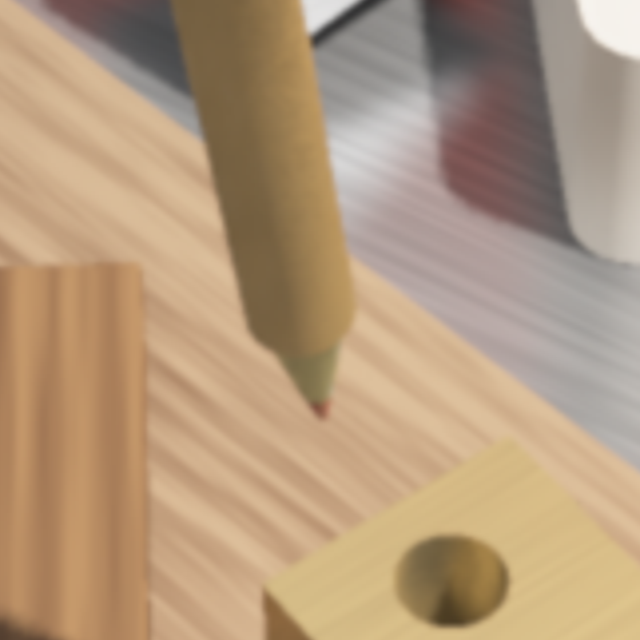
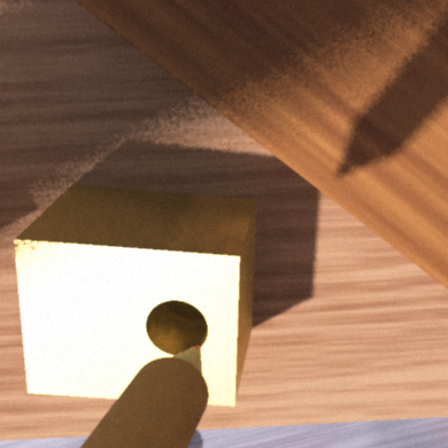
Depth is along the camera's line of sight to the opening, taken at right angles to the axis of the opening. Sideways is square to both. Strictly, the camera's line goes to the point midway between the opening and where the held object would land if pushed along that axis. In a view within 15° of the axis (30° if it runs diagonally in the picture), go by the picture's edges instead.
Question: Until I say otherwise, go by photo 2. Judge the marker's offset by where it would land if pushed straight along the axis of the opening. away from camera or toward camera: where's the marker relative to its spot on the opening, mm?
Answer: toward camera, 16.8 mm

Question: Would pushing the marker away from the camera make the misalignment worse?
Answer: No

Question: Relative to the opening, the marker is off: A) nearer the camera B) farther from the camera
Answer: A

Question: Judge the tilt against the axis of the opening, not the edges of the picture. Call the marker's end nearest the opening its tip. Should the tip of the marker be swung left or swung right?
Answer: It should be swung left.

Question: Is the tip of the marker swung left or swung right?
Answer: It's swung right.

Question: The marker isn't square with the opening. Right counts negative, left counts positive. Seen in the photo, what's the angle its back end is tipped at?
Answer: 5°

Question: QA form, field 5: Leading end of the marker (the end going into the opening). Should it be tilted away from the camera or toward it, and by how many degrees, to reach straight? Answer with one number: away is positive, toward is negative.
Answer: -7°

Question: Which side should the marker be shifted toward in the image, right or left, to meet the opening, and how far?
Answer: Left, 6.3 mm

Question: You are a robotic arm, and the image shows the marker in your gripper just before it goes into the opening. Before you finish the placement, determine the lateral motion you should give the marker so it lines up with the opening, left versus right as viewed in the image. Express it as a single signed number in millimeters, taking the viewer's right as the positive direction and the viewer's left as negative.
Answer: -6.3 mm

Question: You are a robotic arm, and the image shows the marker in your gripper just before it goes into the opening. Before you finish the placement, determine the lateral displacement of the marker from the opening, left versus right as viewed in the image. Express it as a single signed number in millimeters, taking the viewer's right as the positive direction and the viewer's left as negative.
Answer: +6.3 mm
